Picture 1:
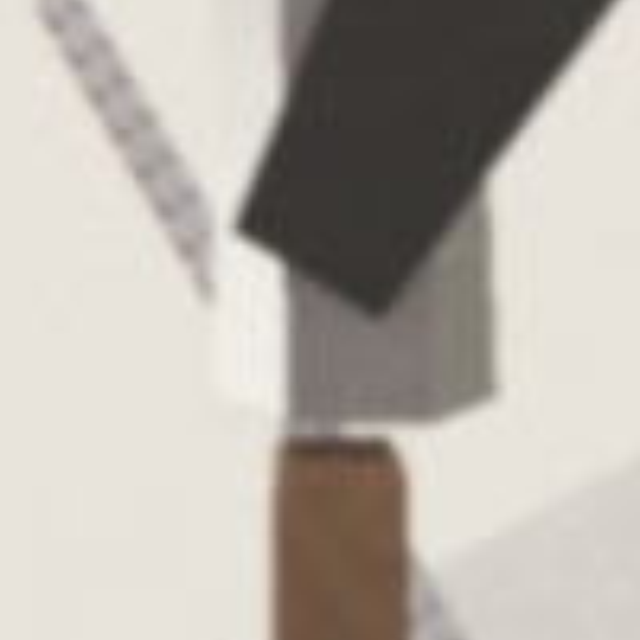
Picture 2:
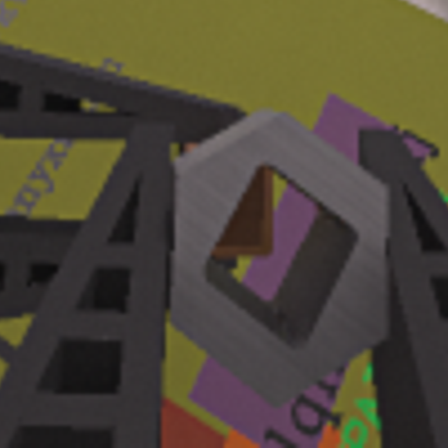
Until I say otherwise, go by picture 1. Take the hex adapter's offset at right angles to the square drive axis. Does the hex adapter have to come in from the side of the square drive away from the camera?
Yes

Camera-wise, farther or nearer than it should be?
Farther

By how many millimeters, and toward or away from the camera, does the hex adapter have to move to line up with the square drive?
3 mm toward the camera.

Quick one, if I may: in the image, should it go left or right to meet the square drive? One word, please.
left

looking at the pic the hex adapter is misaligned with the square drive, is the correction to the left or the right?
to the left

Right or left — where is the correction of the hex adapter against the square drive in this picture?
Left
